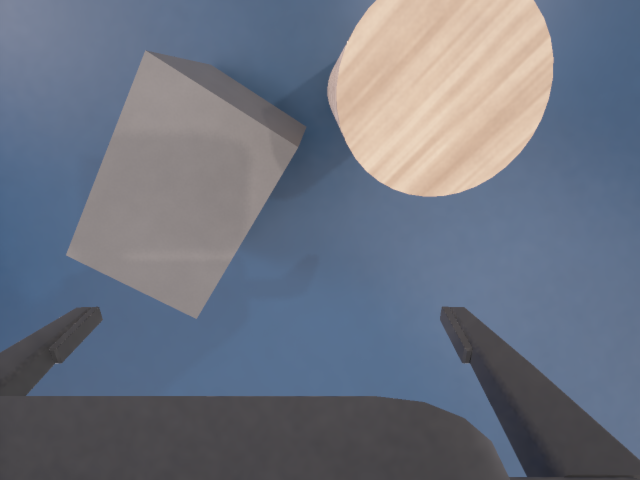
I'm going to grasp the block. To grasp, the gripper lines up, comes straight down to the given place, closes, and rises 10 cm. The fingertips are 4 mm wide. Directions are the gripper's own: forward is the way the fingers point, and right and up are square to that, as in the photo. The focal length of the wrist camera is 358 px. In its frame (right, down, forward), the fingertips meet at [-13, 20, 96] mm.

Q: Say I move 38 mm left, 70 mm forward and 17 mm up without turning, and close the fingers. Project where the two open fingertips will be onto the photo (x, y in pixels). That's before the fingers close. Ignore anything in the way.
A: [97, 185] and [308, 185]

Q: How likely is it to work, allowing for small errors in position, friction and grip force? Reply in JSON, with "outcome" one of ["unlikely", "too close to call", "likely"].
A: {"outcome": "likely"}

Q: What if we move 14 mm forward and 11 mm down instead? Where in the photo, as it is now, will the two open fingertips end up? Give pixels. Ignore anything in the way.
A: [135, 317] and [422, 317]

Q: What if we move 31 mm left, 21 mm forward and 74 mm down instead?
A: [100, 436] and [325, 437]

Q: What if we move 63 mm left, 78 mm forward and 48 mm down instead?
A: [89, 304] and [262, 304]

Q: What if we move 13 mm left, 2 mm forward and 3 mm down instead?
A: [61, 316] and [389, 316]

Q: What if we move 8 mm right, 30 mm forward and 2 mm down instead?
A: [176, 269] and [437, 269]

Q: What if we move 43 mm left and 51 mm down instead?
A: [7, 443] and [287, 444]

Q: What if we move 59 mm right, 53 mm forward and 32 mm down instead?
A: [320, 304] and [528, 304]
